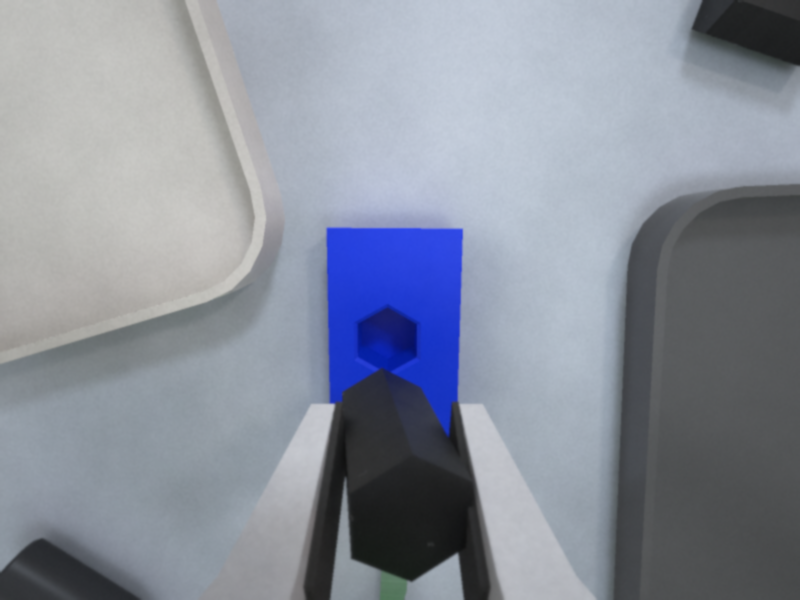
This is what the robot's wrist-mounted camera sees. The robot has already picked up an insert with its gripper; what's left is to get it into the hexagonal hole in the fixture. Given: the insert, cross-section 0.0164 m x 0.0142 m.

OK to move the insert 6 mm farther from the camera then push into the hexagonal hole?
No. That move goes the wrong way. Swing the insert's back end 9° left, pivoting on its tip. Move the insert 6 mm closer to the camera. Then guide it straight in.
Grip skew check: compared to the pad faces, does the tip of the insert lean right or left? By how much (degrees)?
9° left
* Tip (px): [382, 410]
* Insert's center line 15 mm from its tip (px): [394, 455]
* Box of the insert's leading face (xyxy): [342, 370, 420, 450]
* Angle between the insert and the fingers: 22°
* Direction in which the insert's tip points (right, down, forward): [-0.15, -0.17, 0.97]
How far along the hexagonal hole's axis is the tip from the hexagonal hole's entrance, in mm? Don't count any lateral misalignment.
Unclear from nearly end-on: about 24 to 36 mm. A side view would help.
